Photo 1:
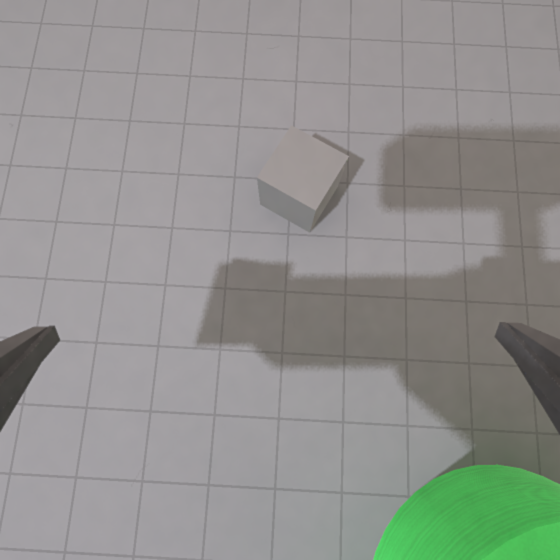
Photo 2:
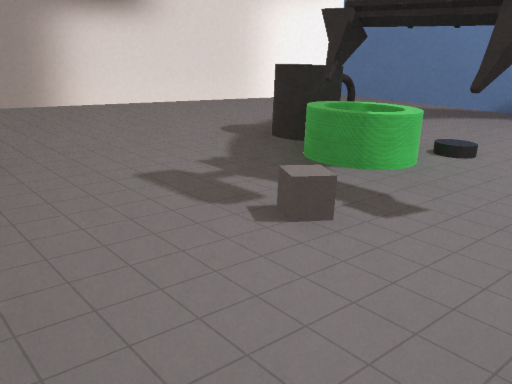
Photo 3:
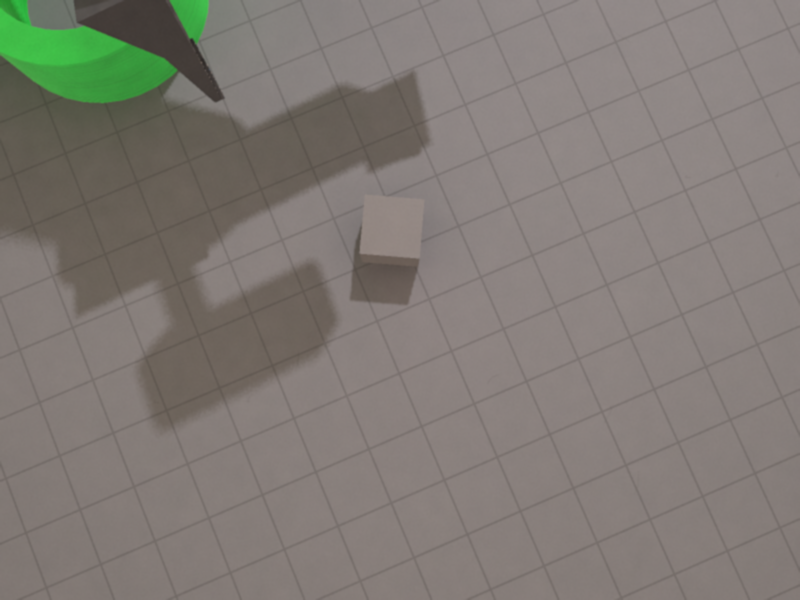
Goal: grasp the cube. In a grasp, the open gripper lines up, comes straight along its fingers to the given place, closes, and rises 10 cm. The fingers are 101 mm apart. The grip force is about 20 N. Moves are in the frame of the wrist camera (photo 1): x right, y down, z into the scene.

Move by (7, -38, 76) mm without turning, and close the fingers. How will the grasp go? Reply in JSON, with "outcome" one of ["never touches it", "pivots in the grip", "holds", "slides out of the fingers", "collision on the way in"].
{"outcome": "slides out of the fingers"}

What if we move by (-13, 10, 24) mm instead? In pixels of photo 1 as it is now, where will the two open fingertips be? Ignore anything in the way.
(65, 355) and (402, 352)

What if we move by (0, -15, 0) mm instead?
(58, 266) and (496, 263)

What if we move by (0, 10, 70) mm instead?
(161, 331) and (396, 329)
